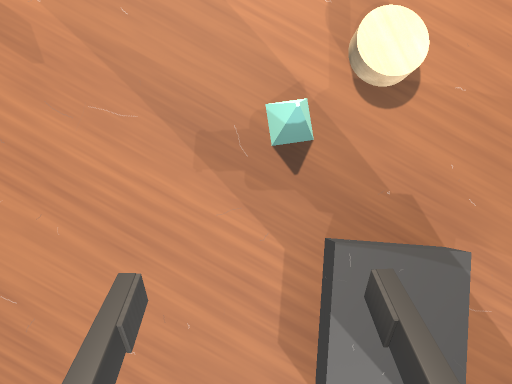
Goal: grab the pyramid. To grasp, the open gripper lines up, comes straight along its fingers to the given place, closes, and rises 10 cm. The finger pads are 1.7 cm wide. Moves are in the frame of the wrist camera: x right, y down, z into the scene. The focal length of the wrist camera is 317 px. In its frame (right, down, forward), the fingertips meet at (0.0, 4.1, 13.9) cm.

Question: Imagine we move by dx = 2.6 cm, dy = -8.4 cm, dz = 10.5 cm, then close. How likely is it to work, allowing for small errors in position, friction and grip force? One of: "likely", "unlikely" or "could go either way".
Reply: could go either way

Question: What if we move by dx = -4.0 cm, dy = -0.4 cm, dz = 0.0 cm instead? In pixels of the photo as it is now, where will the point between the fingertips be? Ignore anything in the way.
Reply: (165, 276)

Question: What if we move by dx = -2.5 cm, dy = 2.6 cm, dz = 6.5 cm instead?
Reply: (217, 295)

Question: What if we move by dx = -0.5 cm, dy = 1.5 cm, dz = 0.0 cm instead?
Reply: (244, 319)

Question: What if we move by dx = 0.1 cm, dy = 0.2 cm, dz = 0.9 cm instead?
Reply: (259, 283)

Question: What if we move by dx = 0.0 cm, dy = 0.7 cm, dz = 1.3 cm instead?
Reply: (256, 292)

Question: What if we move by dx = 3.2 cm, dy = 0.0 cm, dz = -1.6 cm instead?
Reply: (340, 296)

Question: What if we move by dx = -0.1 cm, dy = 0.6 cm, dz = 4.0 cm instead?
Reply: (254, 275)

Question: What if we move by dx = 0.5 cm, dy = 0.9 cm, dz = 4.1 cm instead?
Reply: (265, 279)
